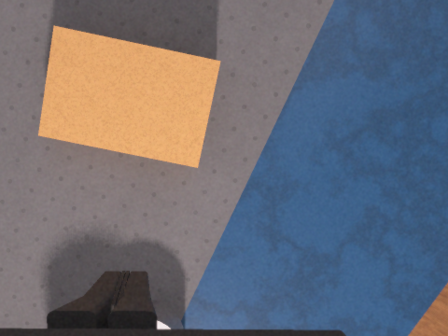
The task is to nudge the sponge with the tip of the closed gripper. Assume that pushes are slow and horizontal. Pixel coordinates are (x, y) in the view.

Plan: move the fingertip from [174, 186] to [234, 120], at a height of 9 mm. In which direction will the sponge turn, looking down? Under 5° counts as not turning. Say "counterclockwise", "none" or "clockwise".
counterclockwise
